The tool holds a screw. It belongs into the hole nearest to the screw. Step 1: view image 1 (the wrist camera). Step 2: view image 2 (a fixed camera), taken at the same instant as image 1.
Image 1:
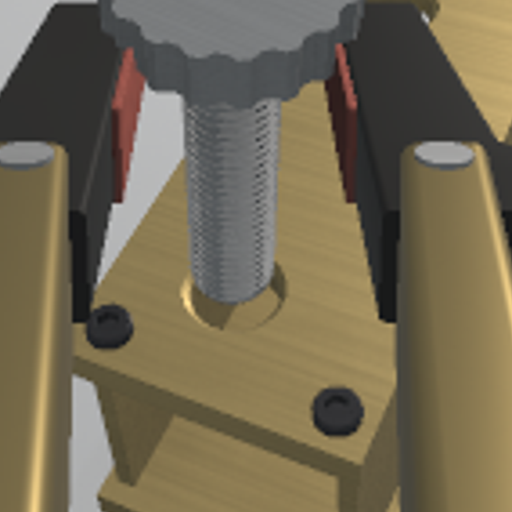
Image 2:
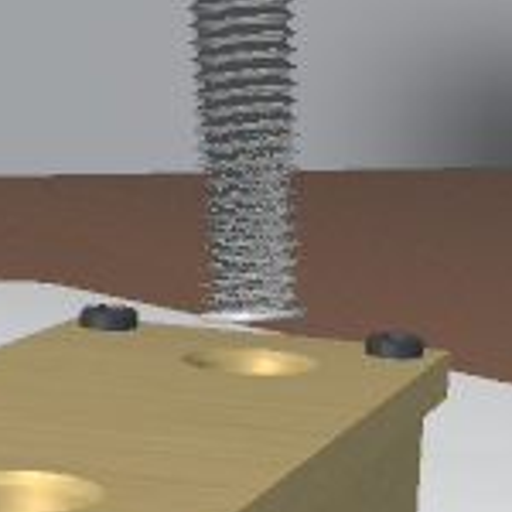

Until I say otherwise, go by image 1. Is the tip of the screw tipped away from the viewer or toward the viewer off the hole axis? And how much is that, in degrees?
Away, 9 deg
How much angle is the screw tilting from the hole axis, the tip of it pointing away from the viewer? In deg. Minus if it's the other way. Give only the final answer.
9
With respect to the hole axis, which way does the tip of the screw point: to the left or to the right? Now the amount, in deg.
Left, 3 deg
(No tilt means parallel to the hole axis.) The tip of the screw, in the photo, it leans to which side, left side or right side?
left
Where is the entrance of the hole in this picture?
(234, 289)
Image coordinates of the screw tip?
(232, 268)
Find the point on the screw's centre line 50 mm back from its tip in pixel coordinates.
(231, 44)
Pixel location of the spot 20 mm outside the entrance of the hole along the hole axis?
(224, 196)
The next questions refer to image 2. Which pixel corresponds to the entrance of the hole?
(250, 361)
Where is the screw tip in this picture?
(253, 320)
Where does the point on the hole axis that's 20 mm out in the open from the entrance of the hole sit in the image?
(260, 182)
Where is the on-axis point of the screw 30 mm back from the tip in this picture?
(243, 49)
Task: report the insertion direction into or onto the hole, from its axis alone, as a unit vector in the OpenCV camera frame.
[-0.07, 0.99, 0.12]
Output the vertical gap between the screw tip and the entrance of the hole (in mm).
5 mm
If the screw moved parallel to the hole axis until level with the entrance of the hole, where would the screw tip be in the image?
(250, 361)
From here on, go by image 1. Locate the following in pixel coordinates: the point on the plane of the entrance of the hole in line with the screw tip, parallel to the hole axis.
(234, 289)
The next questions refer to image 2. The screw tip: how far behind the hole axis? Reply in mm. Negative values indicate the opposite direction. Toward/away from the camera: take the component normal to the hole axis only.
0
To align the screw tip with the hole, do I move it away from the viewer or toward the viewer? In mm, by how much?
0 mm
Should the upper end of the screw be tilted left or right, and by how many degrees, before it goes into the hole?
Right, 5 degrees
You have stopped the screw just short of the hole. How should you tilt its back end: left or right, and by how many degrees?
Right, 5°
